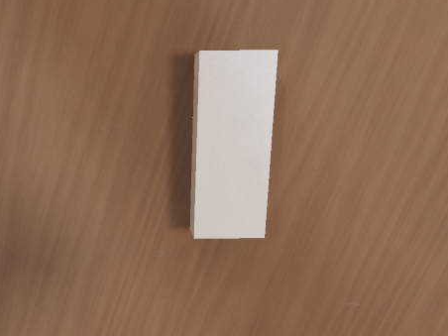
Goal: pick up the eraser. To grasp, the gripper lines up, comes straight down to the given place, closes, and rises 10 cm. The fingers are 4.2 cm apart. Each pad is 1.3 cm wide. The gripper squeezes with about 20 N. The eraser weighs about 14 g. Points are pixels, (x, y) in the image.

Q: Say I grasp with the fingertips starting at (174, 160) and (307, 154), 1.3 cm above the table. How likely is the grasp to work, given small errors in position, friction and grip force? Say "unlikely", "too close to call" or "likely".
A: too close to call
